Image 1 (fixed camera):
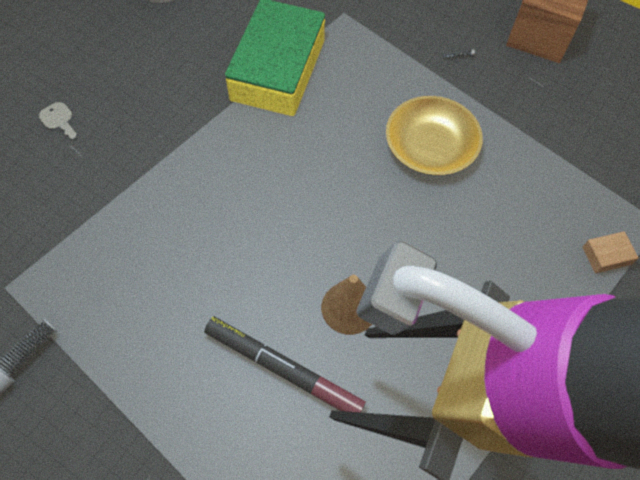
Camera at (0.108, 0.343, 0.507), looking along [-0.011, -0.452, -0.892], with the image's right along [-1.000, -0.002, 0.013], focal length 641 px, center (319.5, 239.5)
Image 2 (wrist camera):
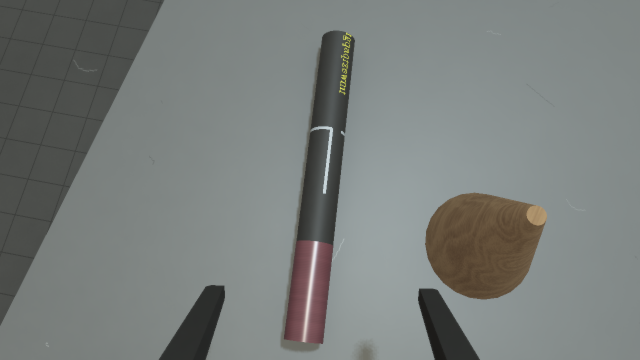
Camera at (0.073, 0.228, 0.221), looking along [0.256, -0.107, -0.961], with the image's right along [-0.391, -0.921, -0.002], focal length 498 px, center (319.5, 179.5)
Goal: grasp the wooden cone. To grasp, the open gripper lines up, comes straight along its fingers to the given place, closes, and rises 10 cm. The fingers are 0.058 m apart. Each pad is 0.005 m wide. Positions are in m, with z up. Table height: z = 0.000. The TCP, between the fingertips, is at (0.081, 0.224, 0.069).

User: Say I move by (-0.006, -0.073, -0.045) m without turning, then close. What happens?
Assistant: It's held firmly, and lifts cleanly.

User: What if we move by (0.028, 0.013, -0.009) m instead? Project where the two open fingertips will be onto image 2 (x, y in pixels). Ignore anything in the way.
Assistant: (164, 226) and (340, 229)

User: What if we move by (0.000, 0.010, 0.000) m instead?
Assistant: (193, 305) and (388, 307)

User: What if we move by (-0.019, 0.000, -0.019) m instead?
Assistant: (254, 350) and (432, 353)

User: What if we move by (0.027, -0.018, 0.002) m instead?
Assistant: (247, 185) and (432, 188)

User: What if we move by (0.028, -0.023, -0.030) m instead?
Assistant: (272, 200) and (426, 202)

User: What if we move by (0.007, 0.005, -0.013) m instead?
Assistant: (209, 281) and (387, 284)

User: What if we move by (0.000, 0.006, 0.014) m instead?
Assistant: (195, 296) and (408, 299)
